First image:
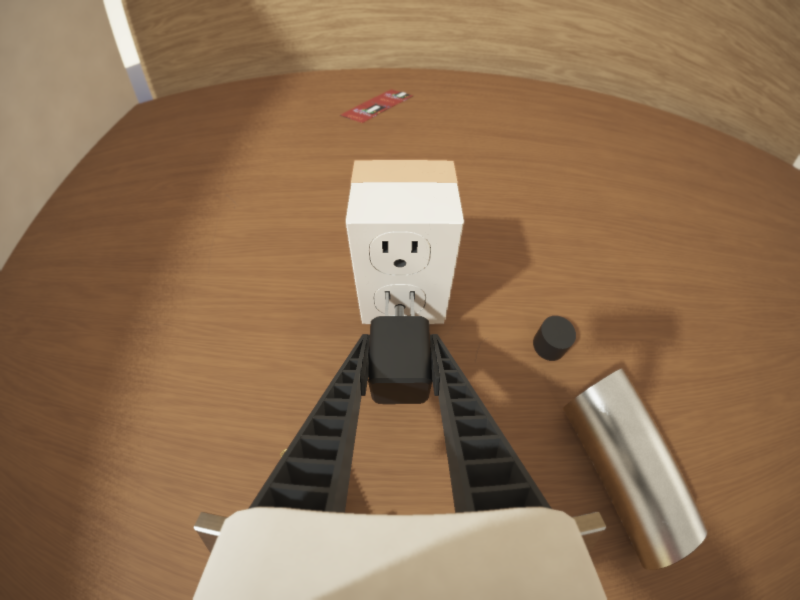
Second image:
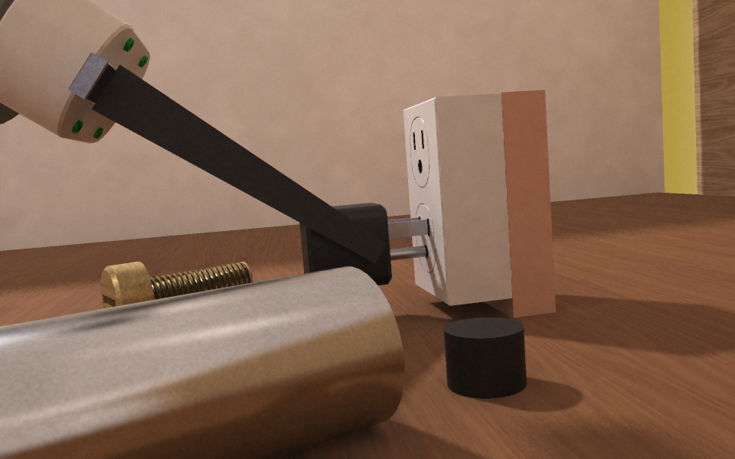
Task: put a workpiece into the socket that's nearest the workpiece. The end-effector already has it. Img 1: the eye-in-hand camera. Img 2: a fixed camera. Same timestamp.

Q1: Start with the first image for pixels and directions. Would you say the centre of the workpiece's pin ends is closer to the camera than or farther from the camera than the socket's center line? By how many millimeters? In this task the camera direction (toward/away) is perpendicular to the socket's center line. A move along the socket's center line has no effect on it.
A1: 0.3 mm closer
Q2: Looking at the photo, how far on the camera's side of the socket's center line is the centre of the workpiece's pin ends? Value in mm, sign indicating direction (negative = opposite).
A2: 0.3
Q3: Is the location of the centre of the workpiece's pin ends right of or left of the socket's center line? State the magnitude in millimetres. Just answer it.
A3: 0.2 mm left
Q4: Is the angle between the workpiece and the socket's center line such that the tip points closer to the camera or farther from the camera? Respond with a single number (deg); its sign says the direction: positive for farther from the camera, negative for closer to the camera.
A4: 0
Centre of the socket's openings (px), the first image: (399, 301)
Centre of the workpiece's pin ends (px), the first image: (399, 300)
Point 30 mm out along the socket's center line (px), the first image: (399, 352)
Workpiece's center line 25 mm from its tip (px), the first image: (399, 343)
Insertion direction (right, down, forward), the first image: [0.00, -0.83, 0.57]
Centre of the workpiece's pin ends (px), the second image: (424, 237)
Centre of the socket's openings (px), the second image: (425, 238)
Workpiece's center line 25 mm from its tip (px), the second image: (367, 243)
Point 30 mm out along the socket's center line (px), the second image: (356, 245)
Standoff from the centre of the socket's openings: 0.2 mm
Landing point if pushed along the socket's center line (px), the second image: (424, 237)
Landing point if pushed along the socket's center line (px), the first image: (399, 300)
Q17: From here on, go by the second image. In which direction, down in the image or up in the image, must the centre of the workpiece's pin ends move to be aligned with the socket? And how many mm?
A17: 0.4 mm down
